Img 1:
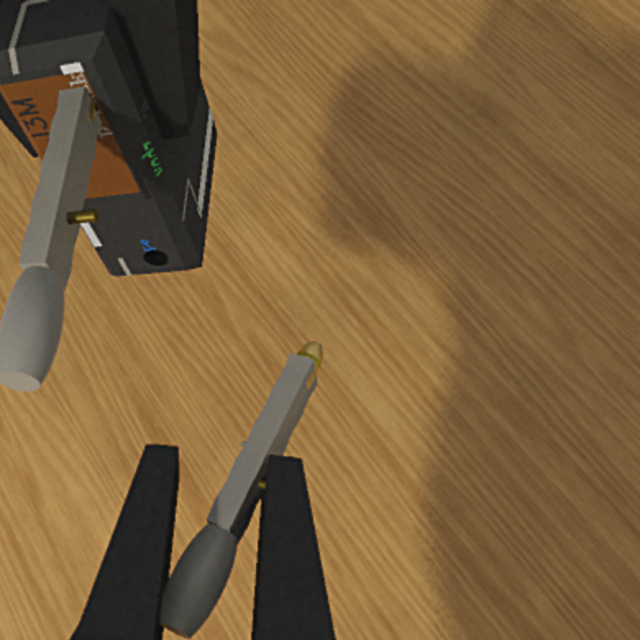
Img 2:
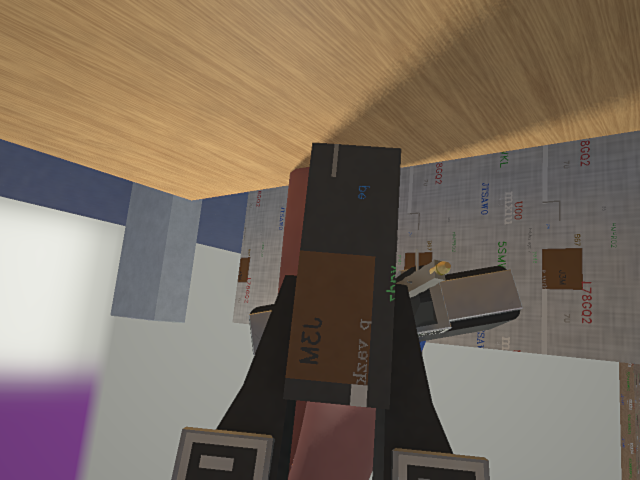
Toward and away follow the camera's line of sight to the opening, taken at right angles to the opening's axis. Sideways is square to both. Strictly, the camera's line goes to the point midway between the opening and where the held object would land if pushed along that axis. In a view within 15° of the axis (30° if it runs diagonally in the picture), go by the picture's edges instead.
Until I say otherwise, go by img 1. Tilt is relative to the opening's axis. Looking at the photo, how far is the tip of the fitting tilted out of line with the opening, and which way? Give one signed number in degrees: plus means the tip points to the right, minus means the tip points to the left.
21.0°

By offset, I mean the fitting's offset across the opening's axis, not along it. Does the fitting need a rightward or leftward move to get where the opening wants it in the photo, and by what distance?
Leftward, 28.8 mm

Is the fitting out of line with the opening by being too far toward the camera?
Yes

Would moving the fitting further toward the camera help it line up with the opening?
No

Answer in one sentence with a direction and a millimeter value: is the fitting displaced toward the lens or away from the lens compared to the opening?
It is displaced 9.1 mm toward the lens.
